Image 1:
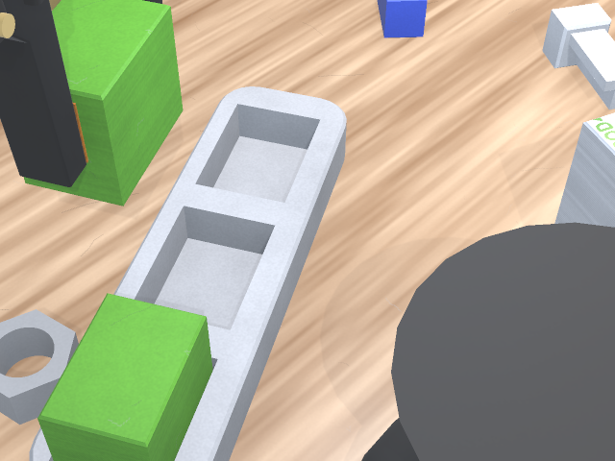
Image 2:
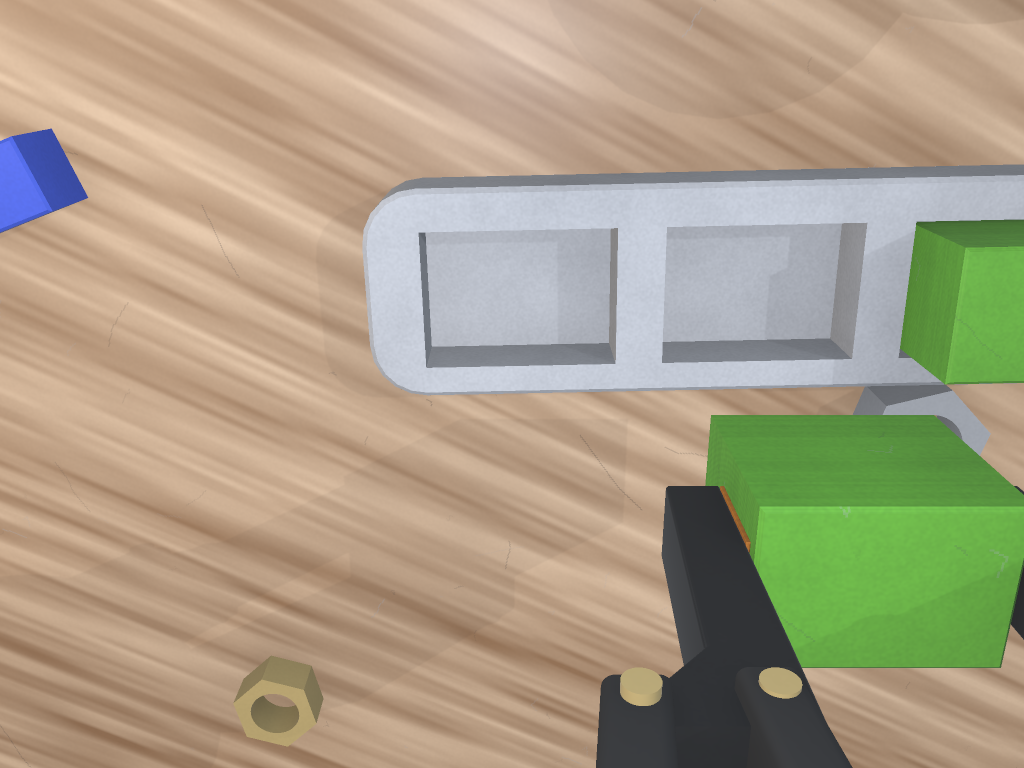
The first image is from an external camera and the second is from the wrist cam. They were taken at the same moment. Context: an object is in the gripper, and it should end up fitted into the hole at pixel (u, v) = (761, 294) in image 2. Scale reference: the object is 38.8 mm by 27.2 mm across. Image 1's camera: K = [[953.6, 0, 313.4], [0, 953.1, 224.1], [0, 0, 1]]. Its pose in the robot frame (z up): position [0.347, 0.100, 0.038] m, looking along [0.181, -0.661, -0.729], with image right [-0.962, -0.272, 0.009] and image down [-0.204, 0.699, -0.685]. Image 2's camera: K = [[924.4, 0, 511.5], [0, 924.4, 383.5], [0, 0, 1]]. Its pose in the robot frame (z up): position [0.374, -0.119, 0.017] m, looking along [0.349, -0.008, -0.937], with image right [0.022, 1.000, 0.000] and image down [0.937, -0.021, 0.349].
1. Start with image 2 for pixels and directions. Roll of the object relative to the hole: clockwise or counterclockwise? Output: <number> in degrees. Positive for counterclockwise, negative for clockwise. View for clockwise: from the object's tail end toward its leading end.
-1

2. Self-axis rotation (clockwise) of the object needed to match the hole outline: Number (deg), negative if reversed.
-1
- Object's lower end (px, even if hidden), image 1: (107, 147)
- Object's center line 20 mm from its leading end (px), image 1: (95, 87)
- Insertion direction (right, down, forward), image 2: [0.00, -0.35, 0.94]

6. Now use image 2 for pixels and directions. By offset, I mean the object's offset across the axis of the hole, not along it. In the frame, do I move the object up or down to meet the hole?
up
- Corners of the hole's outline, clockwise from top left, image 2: (666, 227), (867, 222), (852, 359), (661, 363)
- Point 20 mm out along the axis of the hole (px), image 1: (200, 217)
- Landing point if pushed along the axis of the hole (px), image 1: (128, 248)
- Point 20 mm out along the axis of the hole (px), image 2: (788, 321)
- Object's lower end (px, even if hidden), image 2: (812, 483)
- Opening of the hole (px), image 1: (205, 264)
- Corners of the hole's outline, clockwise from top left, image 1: (183, 205), (275, 225), (230, 330), (130, 306)
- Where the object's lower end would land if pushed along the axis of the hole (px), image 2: (756, 401)
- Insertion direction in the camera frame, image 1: [-0.01, 0.68, 0.73]
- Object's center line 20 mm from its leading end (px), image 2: (850, 539)
